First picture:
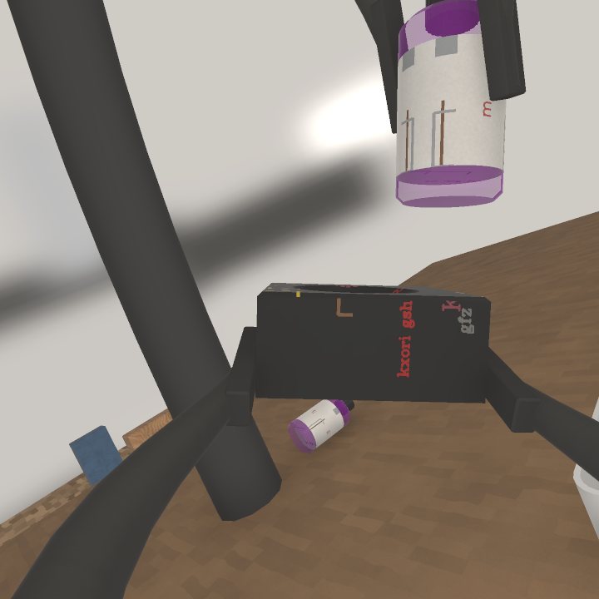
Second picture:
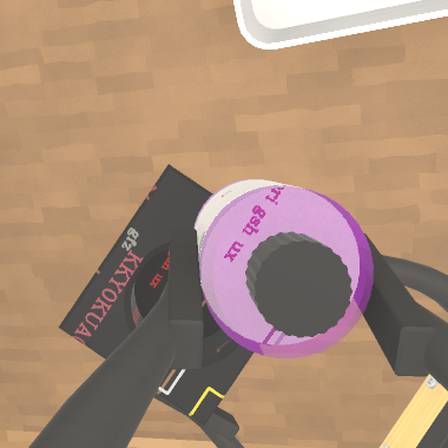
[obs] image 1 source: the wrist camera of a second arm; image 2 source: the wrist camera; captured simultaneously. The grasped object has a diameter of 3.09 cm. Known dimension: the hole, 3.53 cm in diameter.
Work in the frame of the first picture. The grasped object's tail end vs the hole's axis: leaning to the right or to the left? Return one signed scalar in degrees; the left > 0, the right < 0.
+1
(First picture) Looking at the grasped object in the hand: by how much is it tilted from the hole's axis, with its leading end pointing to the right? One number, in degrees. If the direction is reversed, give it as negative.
+1
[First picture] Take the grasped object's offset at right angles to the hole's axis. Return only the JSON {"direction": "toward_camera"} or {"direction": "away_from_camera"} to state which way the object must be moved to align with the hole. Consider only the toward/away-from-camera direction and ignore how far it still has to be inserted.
{"direction": "toward_camera"}
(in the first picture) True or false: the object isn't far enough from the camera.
False
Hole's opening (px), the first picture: x=354, y=288
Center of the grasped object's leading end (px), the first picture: x=447, y=202
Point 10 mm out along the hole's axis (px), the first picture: x=356, y=256
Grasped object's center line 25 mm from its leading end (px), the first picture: x=449, y=118
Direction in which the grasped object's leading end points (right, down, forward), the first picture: [0.00, 1.00, 0.07]
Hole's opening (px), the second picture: x=189, y=303
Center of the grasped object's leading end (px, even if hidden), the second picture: x=252, y=238
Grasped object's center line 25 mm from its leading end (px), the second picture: x=266, y=252
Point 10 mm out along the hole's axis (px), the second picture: x=190, y=311
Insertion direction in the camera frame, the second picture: [-0.01, -0.01, 1.00]
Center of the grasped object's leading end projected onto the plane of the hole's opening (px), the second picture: x=239, y=228
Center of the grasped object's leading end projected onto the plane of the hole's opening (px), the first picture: x=442, y=291
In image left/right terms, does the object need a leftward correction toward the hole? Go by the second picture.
Yes
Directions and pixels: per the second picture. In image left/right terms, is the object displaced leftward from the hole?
No
